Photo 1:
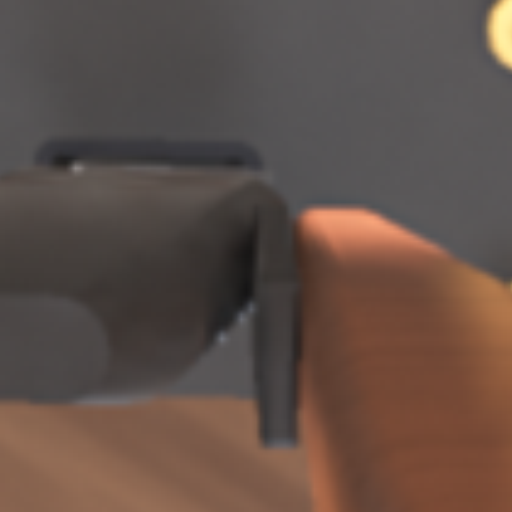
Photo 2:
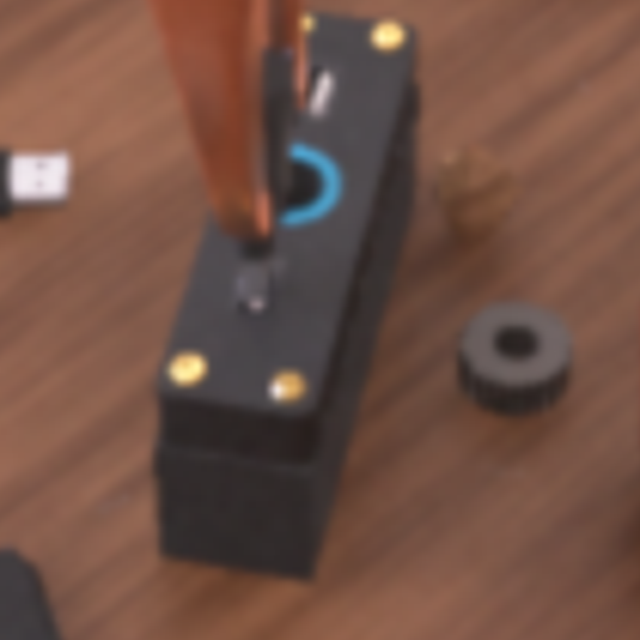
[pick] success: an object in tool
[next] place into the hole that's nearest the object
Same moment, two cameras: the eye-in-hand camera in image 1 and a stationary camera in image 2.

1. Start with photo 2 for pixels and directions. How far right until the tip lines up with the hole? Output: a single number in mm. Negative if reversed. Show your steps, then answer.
Tip at (255, 281), hole at (257, 284)
Gap along the axis ≈ 3.1 mm
Pushed straight in, it lands at (256, 292)
Its miss has a component of 2.0 px left
Scale that way ≈ 5.37 px/mm
Offset = 2.0 / 5.37 = 0.4 mm
Final answer: 0.4

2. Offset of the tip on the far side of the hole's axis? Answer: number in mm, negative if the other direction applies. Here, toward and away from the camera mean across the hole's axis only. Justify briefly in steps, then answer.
Tip at (255, 281), hole at (257, 284)
Gap along the axis ≈ 3.1 mm
Pushed straight in, it lands at (256, 292)
Its miss has a component of 8.0 px to the near side
Scale that way ≈ 4.01 px/mm
Offset = 8.0 / 4.01 = 2.0 mm
Final answer: -2.0

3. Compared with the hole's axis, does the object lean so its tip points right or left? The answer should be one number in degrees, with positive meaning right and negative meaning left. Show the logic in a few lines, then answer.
Tip at (255, 281)
30 mm back along its center line: (265, 156)
If it were straight, that would be at (253, 169)
The difference has a component of 12.2 px right
At about 5.64 px/mm, that's 12.2 / 5.64 = 2.2 mm
Its rear end leans asin(2.2 / 30) = 4° that way, so its tip points left
Final answer: -4

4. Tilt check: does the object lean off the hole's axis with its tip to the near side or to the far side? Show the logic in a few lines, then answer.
If it were straight, the object would be seen about 41° from end-on
It's seen about 48° from end-on
Its rear end leans 48 - 41 = 7° to the far side, so its tip points to the near side
Final answer: Near side

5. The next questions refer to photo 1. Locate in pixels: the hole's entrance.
(147, 194)

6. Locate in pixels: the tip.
(176, 202)

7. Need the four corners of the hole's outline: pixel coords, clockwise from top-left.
(50, 154), (245, 158), (244, 234), (50, 229)

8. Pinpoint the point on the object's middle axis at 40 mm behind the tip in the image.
(18, 313)

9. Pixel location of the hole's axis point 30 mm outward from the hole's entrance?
(104, 296)

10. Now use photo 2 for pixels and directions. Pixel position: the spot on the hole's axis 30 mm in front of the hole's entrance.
(256, 173)

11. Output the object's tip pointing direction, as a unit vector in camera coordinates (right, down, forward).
[-0.04, 0.67, 0.74]

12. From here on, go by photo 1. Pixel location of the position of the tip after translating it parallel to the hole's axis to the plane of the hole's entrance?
(179, 193)
